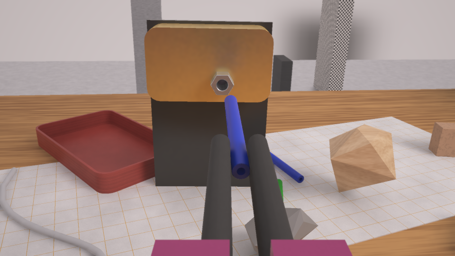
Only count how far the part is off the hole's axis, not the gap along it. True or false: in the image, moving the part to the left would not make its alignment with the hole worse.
True
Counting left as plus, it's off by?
-5 mm
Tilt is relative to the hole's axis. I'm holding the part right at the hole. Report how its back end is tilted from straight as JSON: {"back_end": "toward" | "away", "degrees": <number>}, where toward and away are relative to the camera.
{"back_end": "away", "degrees": 2}
